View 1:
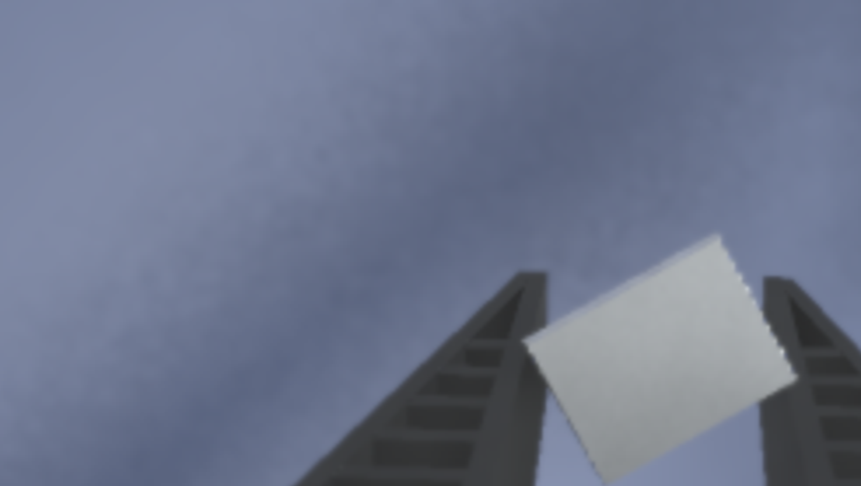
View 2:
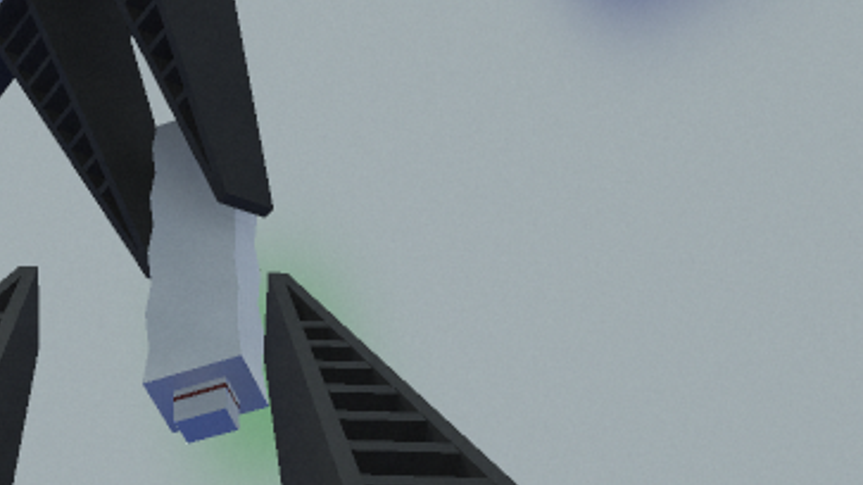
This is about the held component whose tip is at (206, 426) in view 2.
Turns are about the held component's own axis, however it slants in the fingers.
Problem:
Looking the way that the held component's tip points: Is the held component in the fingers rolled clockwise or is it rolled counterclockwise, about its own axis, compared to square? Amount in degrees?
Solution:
31° counterclockwise
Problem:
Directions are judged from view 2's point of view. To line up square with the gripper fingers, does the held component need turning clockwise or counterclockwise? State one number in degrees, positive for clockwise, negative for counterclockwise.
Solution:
-31
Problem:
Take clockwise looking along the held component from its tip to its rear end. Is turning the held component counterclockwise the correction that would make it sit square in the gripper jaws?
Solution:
yes
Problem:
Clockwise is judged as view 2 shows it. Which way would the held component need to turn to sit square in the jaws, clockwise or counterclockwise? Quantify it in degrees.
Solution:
31° counterclockwise
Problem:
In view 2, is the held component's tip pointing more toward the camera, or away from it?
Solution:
toward
